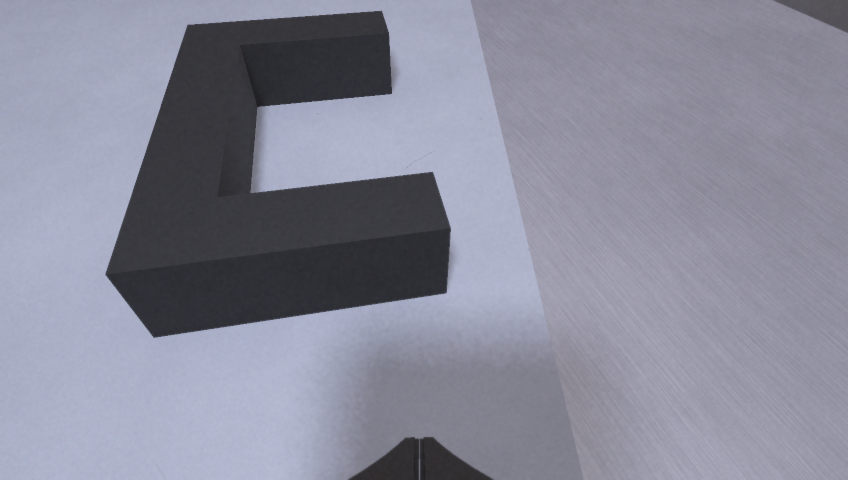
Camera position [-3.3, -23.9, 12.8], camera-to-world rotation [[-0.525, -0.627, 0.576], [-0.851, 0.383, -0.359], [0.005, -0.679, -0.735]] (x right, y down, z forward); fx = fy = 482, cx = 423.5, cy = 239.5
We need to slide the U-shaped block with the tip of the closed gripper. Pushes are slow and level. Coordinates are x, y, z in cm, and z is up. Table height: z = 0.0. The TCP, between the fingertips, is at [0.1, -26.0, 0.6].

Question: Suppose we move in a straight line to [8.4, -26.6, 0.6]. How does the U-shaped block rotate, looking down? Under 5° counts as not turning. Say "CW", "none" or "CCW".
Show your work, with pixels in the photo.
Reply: The push goes from [419, 462] to [310, 237].
In the photo, it goes mostly up.
The center of mass is at [264, 139]. Projected to the push's height, it's at [269, 157].
The push's line passes through the center of mass.
Pushing up, through the center of mass, slides it with almost no turn.
Answer: none

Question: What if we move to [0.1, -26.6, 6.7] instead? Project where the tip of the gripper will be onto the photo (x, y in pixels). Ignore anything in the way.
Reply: [453, 307]
